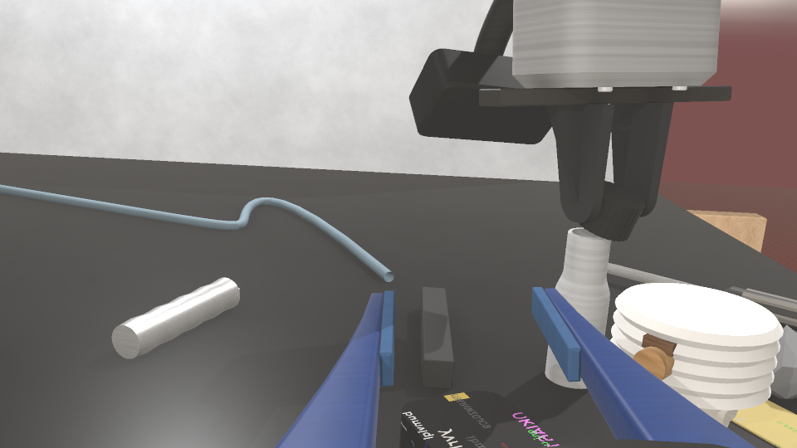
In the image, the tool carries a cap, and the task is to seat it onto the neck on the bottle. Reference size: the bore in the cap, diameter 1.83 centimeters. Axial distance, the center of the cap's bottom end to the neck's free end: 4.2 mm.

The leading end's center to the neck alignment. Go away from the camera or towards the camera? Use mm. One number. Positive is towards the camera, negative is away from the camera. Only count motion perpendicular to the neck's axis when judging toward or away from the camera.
-3.4
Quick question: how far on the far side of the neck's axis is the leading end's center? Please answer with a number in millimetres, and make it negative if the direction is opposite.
-3.4
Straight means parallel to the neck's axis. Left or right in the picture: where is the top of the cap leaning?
Right
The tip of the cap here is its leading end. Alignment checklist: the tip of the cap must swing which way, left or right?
right
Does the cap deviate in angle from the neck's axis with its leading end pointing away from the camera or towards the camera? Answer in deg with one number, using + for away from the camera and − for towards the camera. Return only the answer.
+9
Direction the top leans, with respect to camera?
Toward the camera.
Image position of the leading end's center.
(601, 226)
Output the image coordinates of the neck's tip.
(589, 233)
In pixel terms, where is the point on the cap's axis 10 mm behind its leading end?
(612, 204)
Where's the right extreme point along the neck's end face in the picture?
(611, 235)
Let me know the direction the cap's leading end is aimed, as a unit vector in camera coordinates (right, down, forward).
[-0.28, 0.85, 0.45]
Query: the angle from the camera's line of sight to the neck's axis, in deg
76
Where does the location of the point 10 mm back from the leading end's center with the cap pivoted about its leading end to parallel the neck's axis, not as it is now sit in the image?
(604, 201)
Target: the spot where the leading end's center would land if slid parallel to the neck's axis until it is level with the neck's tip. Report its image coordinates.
(600, 236)
